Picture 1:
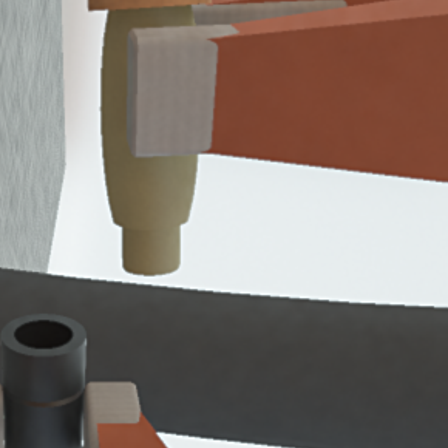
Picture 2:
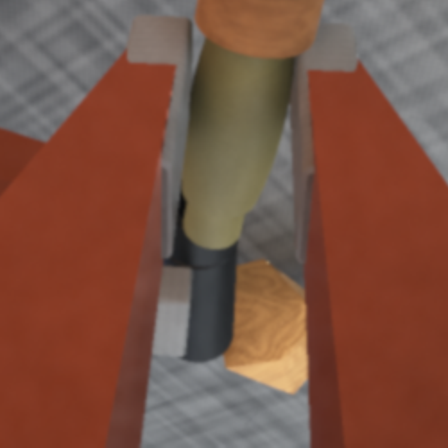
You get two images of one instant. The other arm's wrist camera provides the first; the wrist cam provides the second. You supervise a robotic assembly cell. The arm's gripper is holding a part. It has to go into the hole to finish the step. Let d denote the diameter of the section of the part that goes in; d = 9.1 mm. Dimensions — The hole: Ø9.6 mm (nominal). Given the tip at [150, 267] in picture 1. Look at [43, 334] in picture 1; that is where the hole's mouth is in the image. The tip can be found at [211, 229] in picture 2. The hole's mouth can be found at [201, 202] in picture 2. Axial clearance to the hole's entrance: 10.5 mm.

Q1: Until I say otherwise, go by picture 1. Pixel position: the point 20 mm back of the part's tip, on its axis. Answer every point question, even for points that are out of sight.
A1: [150, 136]

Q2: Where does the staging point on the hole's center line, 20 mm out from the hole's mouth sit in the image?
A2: [43, 216]

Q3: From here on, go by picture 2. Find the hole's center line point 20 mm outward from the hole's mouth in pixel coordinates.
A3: [202, 114]

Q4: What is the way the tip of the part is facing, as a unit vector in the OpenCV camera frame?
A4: [-0.19, 0.87, 0.45]

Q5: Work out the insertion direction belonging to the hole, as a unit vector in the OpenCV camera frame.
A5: [-0.05, 0.86, 0.51]

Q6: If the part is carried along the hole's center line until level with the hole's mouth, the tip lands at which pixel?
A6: [210, 276]

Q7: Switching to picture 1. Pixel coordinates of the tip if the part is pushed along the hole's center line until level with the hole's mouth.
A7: [146, 326]

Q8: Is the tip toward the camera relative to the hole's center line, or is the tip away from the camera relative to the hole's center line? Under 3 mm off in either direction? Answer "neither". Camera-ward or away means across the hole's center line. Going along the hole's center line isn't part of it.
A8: Away

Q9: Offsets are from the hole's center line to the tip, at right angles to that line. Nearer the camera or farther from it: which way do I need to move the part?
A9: Nearer the camera.

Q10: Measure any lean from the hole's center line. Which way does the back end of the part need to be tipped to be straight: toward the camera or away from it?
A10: The back end needs to be tipped toward the camera.

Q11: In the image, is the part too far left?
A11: No

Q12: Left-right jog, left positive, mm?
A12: 16.6 mm

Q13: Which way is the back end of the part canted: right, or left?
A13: It's canted left.

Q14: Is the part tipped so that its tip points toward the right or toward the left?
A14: Its tip points toward the right.
